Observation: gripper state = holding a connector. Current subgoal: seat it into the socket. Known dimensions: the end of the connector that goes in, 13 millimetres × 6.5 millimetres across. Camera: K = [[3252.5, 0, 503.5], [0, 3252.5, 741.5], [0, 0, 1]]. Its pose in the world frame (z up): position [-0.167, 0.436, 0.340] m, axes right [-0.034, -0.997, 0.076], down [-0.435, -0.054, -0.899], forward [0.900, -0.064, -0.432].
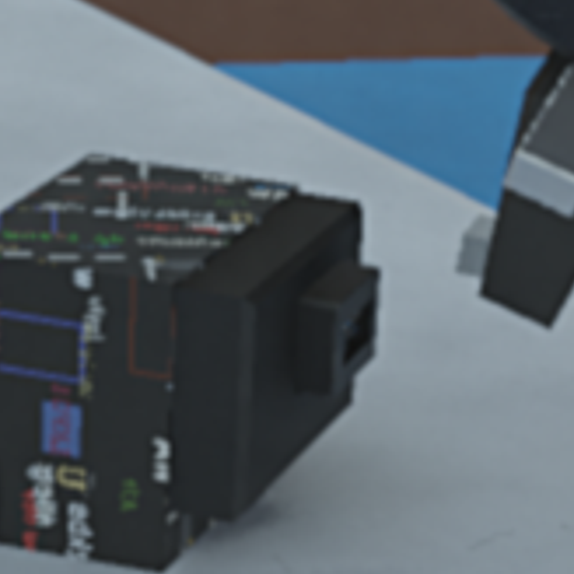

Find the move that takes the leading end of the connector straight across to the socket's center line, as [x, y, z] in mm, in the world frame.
[-39.3, 12.2, -3.4]

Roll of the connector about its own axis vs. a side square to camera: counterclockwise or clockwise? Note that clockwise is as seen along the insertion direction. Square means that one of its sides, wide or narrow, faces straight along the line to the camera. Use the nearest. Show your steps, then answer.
Across its leading end, its midline runs from (464, 262) to (469, 223)
Square to the camera, that would run from (462, 263) to (470, 222)
So it's rolled about 17° counterclockwise
Answer: Counterclockwise

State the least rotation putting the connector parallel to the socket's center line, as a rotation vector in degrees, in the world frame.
[-3, 1, -2]

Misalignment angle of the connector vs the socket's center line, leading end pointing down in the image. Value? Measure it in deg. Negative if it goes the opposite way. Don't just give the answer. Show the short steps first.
Leading end at (466, 243)
10 mm back along its center line: (526, 254)
If it were straight, that would be at (526, 252)
The difference has a component of 2.4 px down in the image
At about 6.31 px/mm, that's 2.4 / 6.31 = 0.4 mm
Its back end leans asin(0.4 / 10) = 2° that way, so its leading end points up in the image
Answer: -2

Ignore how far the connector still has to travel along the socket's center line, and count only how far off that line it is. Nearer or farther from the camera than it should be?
farther

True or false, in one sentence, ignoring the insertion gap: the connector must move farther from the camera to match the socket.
False, it must not move farther from the camera.

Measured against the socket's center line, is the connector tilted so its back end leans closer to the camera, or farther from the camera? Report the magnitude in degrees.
3° farther

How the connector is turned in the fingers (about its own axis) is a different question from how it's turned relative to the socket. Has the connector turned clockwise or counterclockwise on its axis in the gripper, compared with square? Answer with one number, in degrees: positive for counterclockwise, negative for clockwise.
-12
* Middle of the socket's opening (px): (358, 332)
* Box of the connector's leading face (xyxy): [454, 213, 478, 273]
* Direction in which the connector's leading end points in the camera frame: [-0.97, -0.21, 0.15]
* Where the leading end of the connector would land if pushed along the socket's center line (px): (436, 238)
